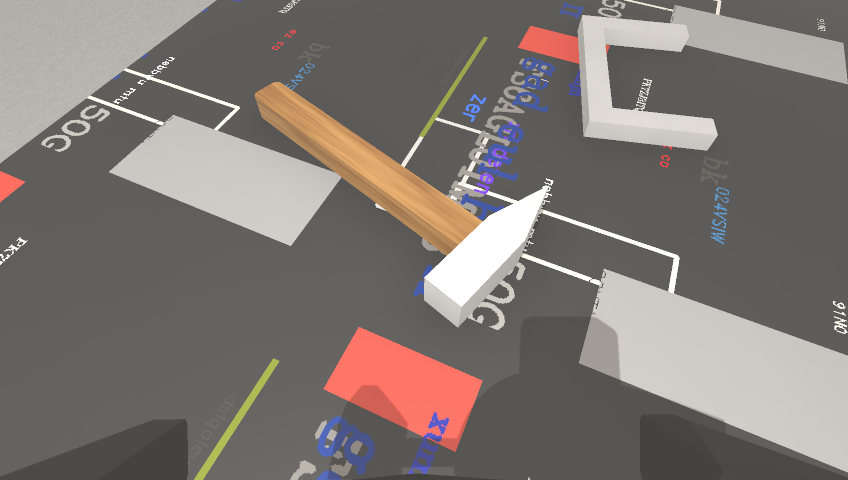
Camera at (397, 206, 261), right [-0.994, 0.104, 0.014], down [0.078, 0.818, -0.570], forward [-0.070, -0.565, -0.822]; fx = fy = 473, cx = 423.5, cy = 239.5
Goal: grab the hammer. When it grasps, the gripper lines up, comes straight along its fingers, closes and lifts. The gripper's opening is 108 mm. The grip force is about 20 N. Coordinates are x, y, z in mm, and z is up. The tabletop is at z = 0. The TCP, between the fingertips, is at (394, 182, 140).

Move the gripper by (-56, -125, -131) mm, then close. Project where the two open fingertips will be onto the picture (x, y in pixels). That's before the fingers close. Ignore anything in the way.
(399, 268) and (572, 267)

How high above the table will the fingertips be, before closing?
9 mm

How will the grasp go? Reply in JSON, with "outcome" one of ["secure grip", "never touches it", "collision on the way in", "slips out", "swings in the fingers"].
{"outcome": "secure grip"}
